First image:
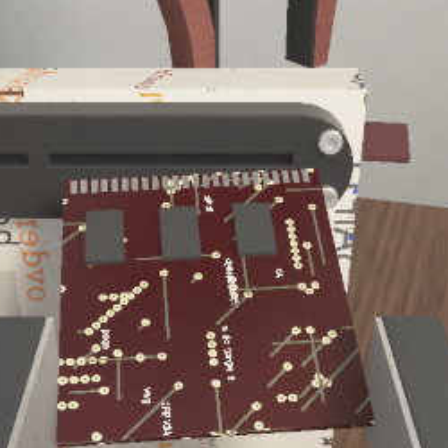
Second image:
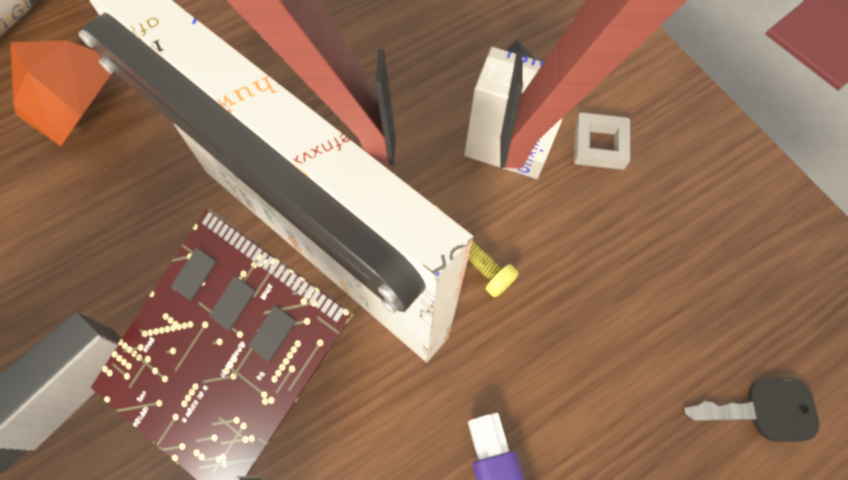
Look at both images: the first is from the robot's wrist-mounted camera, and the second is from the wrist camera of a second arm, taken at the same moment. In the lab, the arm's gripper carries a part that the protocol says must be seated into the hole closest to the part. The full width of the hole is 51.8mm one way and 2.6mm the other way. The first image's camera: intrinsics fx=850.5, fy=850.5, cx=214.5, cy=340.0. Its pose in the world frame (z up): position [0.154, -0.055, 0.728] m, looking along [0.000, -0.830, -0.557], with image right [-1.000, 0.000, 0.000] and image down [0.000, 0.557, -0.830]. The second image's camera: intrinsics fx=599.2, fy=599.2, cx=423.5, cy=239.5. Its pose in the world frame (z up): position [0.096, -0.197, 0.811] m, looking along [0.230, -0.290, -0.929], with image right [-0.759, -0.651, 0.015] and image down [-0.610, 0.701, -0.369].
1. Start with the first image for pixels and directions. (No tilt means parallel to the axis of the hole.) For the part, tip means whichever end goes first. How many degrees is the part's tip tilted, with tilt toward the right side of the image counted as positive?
-7°
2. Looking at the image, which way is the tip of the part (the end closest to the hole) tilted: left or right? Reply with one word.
left
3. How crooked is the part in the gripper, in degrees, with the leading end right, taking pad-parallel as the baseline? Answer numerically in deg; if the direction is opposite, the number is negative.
-5
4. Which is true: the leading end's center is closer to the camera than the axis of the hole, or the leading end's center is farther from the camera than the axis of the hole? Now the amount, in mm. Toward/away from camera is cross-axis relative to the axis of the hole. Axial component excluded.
Closer, 2.0 mm
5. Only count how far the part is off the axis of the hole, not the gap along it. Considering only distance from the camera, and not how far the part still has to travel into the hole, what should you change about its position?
Move it farther from the camera
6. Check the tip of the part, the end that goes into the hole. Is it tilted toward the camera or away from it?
Toward the camera
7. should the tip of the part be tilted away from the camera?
yes
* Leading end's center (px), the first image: [191, 176]
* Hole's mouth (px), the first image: [170, 160]
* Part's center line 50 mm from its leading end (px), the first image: [212, 385]
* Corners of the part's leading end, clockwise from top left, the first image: [66, 179], [314, 167], [313, 173], [67, 185]
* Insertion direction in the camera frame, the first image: [0.00, -0.56, 0.83]
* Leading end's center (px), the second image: [277, 259]
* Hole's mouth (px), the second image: [298, 218]
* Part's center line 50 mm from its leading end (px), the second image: [176, 414]
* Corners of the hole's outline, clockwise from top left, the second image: [233, 162], [367, 275], [368, 278], [235, 166]
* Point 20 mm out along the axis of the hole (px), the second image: [245, 270]
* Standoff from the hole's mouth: 12.3 mm
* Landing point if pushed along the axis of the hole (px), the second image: [310, 227]
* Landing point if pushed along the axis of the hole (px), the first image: [193, 153]
